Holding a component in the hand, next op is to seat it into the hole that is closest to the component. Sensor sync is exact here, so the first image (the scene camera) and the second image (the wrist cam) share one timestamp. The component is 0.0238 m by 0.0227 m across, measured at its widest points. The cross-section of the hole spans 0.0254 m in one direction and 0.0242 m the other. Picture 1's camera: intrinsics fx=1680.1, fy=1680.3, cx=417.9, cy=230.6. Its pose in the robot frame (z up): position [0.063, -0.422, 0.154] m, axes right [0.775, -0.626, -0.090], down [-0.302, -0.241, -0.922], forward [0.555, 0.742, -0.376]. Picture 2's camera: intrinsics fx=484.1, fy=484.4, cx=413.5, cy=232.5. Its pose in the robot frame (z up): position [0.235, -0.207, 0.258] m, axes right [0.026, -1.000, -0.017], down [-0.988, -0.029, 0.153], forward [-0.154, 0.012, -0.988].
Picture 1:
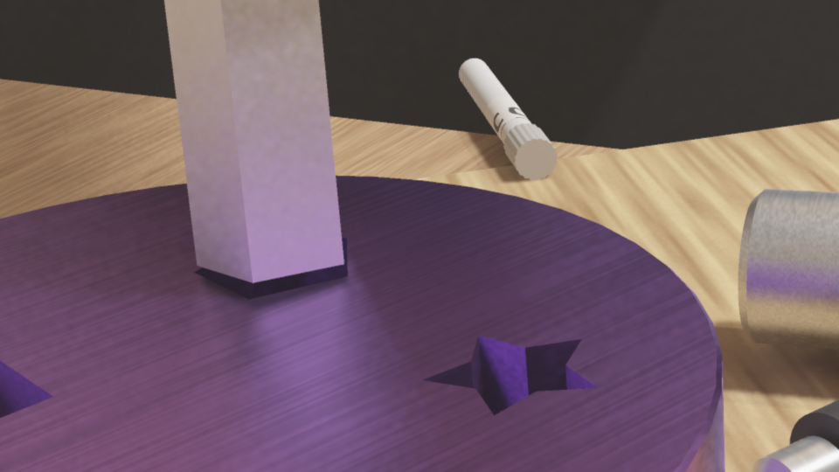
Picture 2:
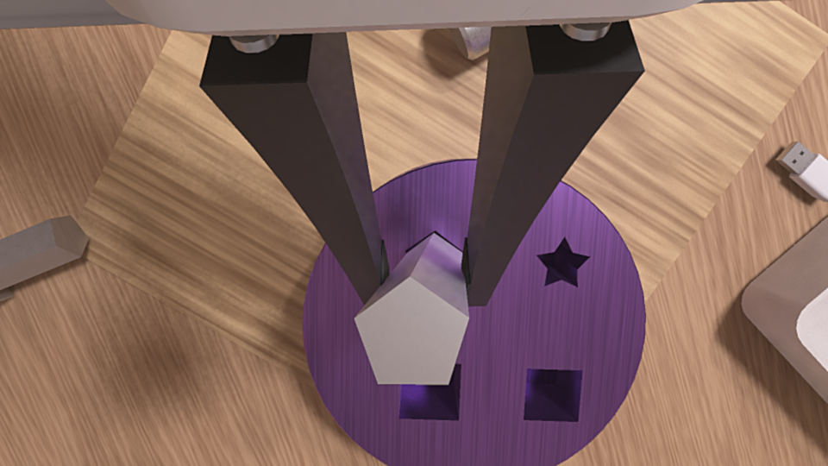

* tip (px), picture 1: [277, 257]
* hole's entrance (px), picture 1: [278, 263]
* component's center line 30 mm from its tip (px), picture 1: [256, 68]
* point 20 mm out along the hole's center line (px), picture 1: [262, 143]
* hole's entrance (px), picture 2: [434, 260]
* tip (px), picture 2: [434, 261]
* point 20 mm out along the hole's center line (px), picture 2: [435, 271]
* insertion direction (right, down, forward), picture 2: [0.02, -0.15, 0.99]
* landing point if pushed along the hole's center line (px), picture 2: [434, 261]
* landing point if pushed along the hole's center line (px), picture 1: [278, 264]
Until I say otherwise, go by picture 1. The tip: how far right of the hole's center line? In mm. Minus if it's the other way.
0
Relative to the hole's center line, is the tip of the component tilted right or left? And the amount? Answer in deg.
left, 1 degree
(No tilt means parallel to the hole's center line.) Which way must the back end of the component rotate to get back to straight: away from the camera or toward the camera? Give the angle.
Toward the camera, 6°
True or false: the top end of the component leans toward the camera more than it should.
False
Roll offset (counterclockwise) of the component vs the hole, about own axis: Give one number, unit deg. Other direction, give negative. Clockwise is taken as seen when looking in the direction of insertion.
3
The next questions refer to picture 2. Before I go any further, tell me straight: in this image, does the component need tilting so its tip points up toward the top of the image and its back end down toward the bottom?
Yes
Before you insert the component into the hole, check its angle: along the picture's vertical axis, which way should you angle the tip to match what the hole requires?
Up
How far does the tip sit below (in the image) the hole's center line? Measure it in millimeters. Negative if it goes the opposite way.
0
